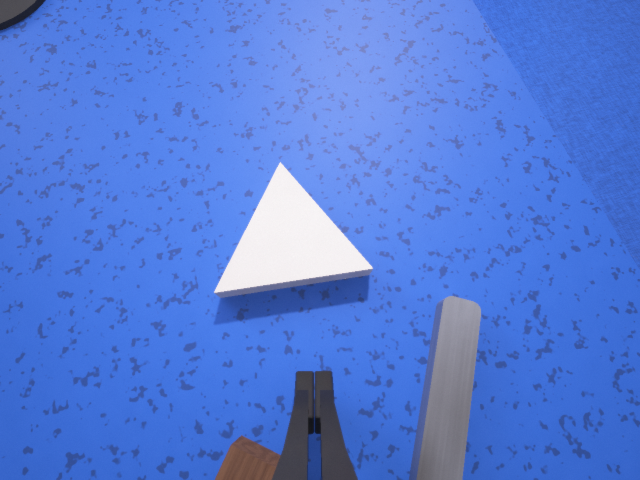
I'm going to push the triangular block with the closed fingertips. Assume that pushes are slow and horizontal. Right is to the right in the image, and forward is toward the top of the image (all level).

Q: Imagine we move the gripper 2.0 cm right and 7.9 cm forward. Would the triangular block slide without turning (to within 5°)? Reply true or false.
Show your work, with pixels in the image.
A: The push goes from (314, 378) to (352, 217).
In the image, it goes mostly up.
The center of mass is at (290, 242).
The push's line passes right of the center of mass.
Pushing up, right of the center of mass, turns it counterclockwise.
Answer: false
